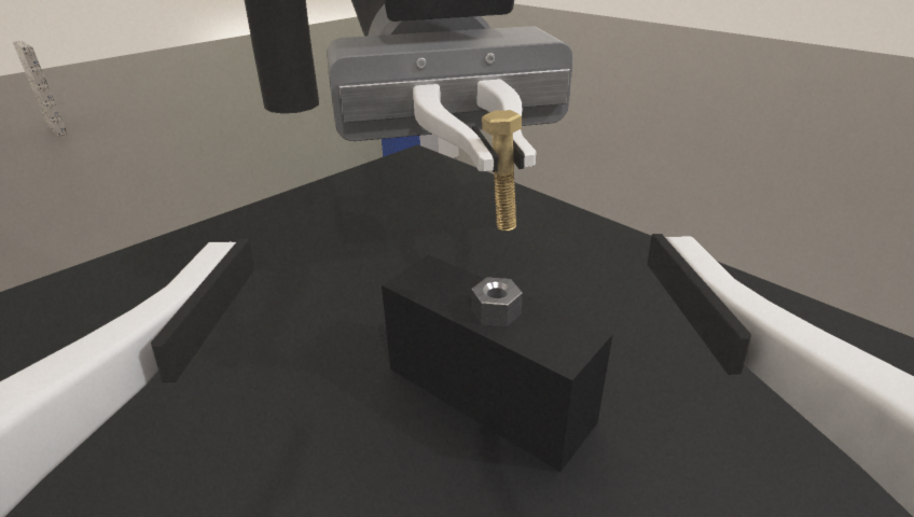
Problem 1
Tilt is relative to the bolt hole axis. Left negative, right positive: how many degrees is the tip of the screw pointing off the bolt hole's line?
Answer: 4°
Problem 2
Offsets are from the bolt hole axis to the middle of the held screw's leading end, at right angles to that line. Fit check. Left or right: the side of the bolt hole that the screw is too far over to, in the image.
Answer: Right
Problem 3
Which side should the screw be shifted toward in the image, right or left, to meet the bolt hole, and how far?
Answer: Left, 3 mm
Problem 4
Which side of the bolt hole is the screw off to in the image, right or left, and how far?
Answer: Right, 3 mm
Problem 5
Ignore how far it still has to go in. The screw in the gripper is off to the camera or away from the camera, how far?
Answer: Away from the camera, 3 mm.
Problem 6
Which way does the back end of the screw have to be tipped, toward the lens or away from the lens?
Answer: Toward the lens
